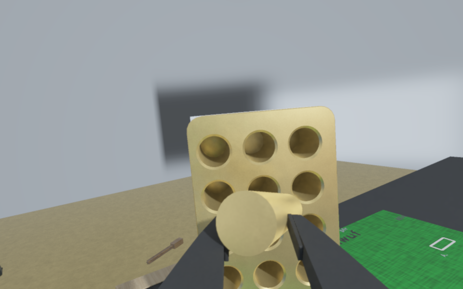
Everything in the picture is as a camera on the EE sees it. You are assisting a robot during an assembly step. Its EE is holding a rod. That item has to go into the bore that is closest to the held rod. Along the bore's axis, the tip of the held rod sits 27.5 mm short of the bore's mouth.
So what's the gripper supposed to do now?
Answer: Tilt the rod's tail end 23.5 deg right and 17.0 deg down in the image, pivoting on its tip. Move the rod 11.0 mm left and 4.4 mm up in the image. Then slide it straight in.
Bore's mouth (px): [263, 192]
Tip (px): [286, 209]
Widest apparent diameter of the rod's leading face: 32 px
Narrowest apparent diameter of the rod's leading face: 30 px
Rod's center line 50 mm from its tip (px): [273, 213]
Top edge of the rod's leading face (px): [287, 193]
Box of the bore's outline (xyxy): [248, 177, 278, 206]
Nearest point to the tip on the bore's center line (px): [271, 203]
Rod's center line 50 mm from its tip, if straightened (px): [314, 244]
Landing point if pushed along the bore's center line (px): [276, 197]
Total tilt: 29.6 deg
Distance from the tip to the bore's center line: 11.8 mm
